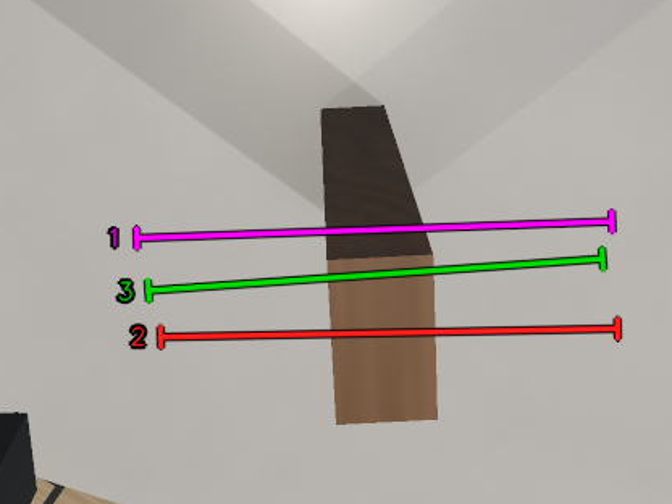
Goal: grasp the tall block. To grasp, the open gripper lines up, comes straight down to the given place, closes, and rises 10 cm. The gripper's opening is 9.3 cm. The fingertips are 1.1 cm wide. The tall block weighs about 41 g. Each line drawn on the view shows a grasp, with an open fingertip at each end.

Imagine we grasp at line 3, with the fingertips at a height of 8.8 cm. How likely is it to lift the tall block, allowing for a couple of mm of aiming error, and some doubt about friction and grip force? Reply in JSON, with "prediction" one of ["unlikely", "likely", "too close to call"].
{"prediction": "likely"}
